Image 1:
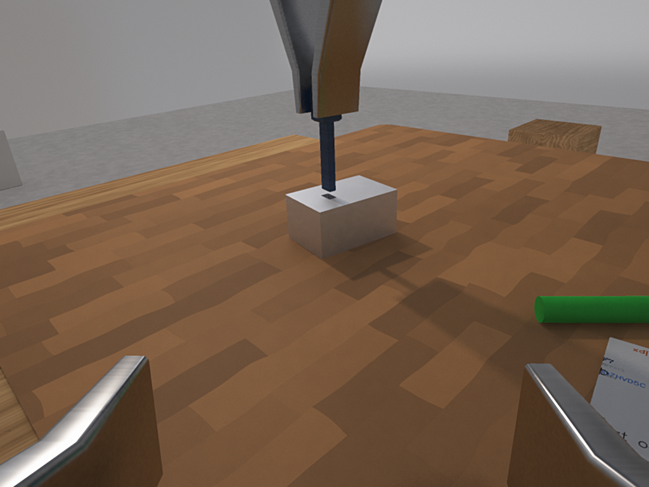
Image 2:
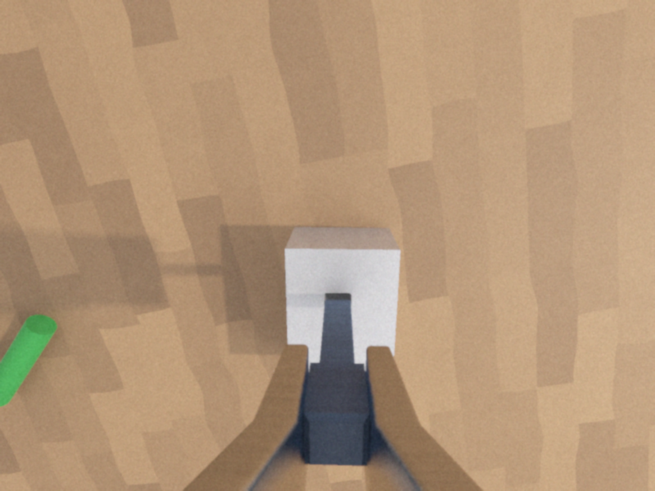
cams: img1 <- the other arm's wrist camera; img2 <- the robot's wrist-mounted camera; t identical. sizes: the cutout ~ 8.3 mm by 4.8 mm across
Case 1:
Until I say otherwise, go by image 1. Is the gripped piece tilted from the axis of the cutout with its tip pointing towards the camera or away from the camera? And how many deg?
0°
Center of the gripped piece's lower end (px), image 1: [328, 189]
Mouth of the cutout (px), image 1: [328, 196]
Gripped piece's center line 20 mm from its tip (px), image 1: [327, 151]
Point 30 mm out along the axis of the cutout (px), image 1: [326, 138]
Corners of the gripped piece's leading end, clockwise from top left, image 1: [321, 188], [327, 187], [336, 190], [329, 192]
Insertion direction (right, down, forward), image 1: [0.04, 0.90, 0.44]
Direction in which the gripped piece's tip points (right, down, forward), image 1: [0.04, 0.90, 0.43]
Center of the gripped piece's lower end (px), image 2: [337, 306]
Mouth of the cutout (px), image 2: [337, 300]
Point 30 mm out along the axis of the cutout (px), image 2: [337, 357]
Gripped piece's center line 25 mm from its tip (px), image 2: [337, 354]
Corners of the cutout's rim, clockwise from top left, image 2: [323, 292], [351, 293], [351, 308], [323, 307]
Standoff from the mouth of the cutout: 0.004 m
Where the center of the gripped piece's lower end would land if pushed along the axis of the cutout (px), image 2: [337, 300]
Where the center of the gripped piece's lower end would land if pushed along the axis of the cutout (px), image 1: [329, 196]
